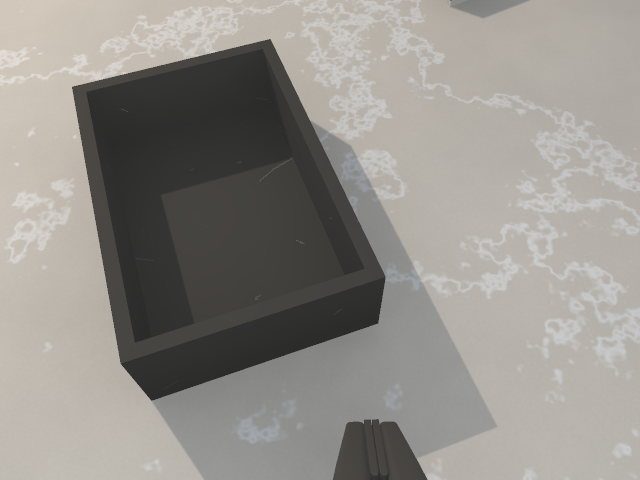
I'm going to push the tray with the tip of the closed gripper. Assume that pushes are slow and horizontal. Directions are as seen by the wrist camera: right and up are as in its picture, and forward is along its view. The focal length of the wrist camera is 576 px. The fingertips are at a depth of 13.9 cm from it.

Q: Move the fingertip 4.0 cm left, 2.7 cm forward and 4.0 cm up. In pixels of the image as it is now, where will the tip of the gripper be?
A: (222, 279)

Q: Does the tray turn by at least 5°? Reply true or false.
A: true
